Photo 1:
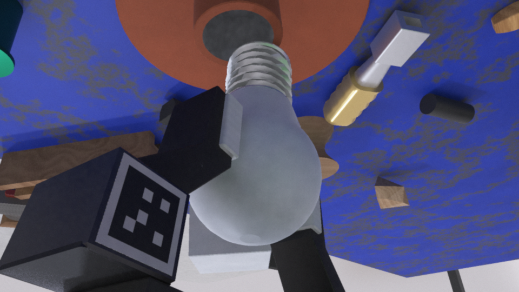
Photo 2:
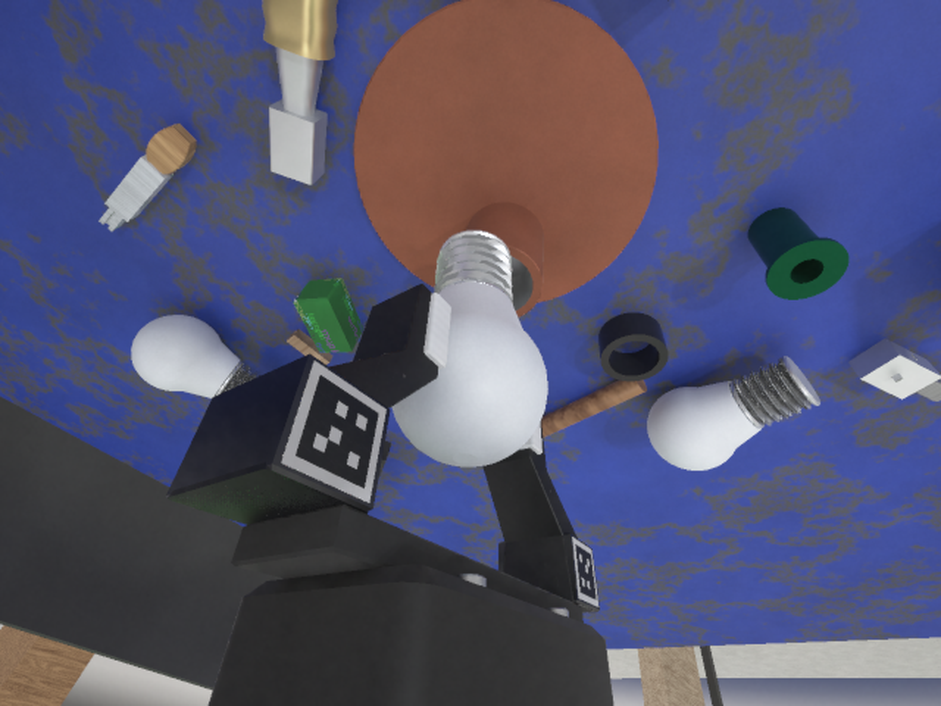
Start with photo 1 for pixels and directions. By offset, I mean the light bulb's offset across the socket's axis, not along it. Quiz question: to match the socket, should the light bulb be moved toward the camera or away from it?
Toward it
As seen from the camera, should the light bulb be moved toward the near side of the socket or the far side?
near
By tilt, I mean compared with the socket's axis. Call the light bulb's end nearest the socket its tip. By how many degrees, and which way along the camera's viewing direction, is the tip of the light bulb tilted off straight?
9.4° away from the camera
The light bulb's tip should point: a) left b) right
a
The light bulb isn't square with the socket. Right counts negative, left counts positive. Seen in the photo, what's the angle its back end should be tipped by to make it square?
-5.7°
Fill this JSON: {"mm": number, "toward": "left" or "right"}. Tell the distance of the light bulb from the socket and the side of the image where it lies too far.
{"mm": 8, "toward": "right"}
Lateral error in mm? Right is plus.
8 mm
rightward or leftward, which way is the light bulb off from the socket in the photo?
rightward
